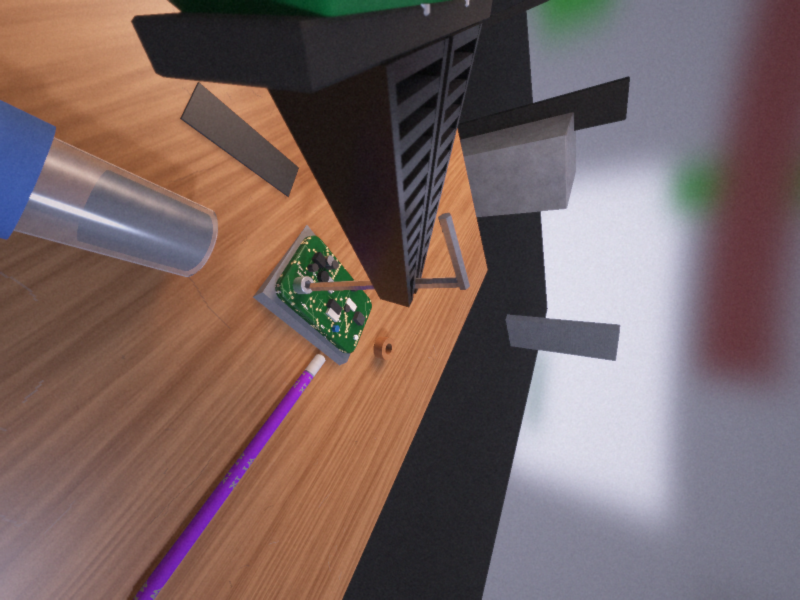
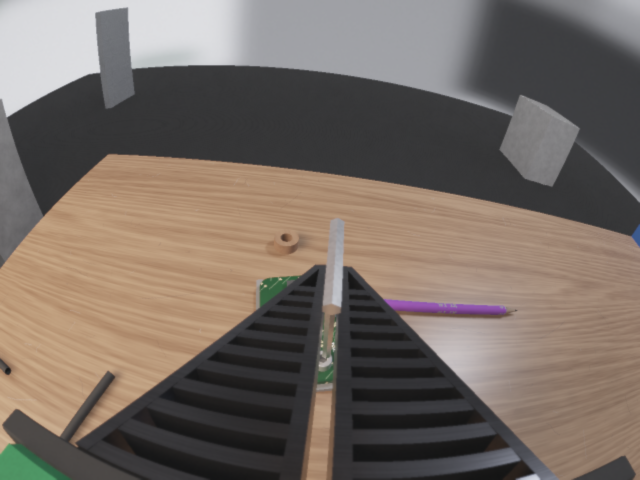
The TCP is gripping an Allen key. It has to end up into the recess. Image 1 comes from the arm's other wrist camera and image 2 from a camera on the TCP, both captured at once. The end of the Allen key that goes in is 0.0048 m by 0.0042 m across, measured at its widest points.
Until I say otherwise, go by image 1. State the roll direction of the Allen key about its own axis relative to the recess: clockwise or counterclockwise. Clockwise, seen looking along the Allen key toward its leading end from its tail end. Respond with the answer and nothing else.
clockwise
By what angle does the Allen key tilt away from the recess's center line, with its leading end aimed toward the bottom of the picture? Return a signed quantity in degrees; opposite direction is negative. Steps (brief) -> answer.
Leading end at (312, 286)
50 mm back along its center line: (392, 284)
If it were straight, that would be at (392, 282)
The difference has a component of 2.0 px toward the bottom of the picture
At about 2.23 px/mm, that's 2.0 / 2.23 = 0.9 mm
Its tail end leans asin(0.9 / 50) = 1° that way, so its leading end points toward the top of the picture
So: -1
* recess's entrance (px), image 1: (308, 285)
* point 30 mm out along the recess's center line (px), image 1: (351, 282)
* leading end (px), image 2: (326, 354)
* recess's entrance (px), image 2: (322, 358)
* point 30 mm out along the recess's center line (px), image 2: (324, 329)
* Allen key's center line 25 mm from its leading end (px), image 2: (328, 330)
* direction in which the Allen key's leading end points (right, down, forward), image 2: [-0.02, 0.76, 0.65]
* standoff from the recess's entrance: 4.4 mm
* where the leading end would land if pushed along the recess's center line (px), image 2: (326, 358)
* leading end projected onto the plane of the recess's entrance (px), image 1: (306, 287)
